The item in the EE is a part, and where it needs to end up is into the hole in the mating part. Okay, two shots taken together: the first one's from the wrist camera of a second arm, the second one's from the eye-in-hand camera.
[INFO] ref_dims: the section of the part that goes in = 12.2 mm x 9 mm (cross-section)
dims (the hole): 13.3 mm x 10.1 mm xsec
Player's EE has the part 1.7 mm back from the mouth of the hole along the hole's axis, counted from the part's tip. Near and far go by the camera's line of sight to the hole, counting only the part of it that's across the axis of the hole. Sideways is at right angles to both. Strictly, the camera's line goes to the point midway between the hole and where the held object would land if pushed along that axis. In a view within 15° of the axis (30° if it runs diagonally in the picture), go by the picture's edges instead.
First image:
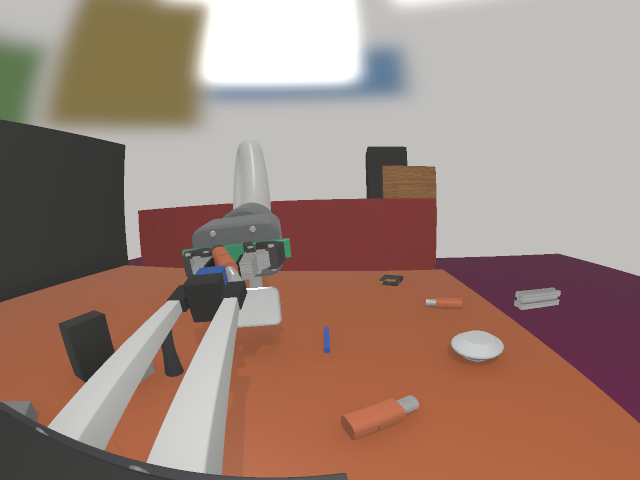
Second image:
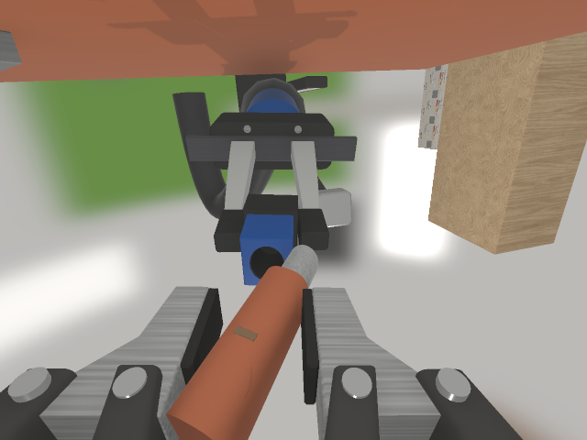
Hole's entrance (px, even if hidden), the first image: (215, 281)
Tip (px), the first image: (235, 283)
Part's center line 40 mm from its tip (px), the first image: (222, 261)
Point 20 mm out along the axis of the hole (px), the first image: (221, 268)
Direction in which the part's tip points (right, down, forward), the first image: [0.51, 0.26, -0.82]
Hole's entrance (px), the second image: (267, 264)
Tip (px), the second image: (304, 260)
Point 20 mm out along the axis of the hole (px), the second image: (259, 317)
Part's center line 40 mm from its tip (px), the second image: (228, 394)
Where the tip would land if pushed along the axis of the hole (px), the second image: (304, 256)
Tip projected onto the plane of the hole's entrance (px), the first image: (235, 284)

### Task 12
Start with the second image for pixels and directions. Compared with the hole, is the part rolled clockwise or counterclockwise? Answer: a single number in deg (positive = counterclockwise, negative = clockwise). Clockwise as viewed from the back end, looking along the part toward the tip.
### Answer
0

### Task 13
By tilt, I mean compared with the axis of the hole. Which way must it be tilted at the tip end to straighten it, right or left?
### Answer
left

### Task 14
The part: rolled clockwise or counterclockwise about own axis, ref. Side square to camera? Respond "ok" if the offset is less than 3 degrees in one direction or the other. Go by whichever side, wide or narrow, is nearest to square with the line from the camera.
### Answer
Counterclockwise

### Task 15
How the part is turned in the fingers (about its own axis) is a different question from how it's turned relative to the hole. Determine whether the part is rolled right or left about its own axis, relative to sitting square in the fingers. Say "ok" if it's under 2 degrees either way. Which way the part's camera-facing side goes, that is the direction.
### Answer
ok

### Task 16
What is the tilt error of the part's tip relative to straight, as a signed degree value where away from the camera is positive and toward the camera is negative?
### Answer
-4°

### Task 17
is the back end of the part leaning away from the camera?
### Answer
yes

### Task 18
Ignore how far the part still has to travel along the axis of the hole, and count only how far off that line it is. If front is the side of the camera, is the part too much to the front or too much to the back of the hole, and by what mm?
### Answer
Too much to the front, 4 mm.

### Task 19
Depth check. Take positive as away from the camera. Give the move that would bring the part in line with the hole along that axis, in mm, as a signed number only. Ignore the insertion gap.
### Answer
+4
